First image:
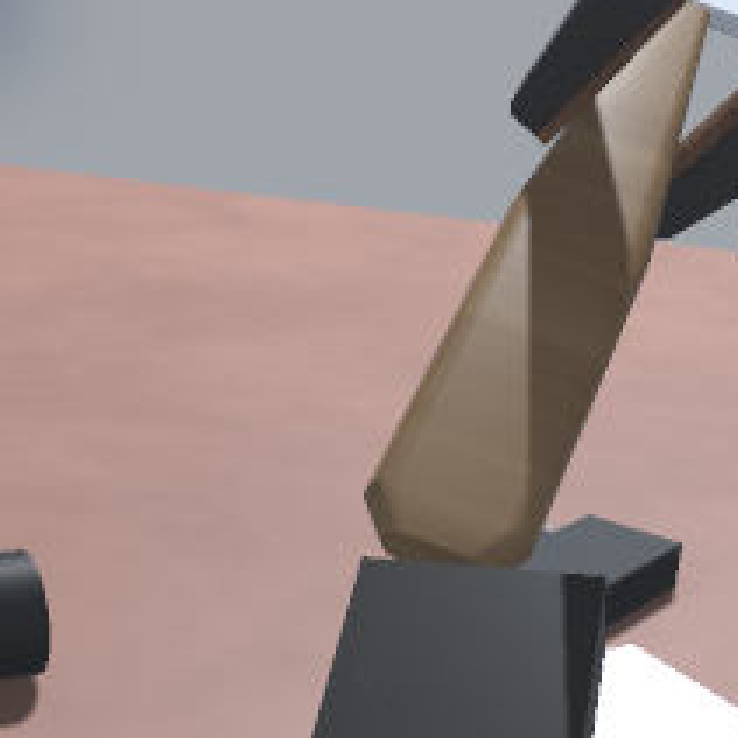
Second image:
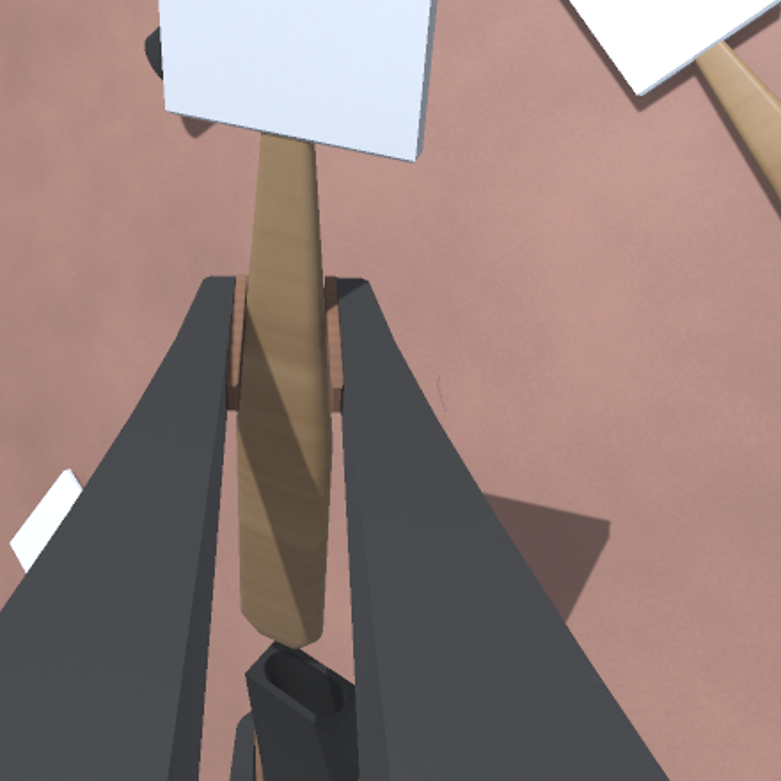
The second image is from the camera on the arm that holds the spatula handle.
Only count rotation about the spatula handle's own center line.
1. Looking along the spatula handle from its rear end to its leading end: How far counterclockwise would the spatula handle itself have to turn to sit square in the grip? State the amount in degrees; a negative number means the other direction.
+25
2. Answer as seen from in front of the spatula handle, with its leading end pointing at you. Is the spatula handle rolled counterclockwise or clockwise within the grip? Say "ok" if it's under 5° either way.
counterclockwise
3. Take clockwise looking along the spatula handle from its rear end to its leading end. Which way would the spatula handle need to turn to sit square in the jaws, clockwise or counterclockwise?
counterclockwise
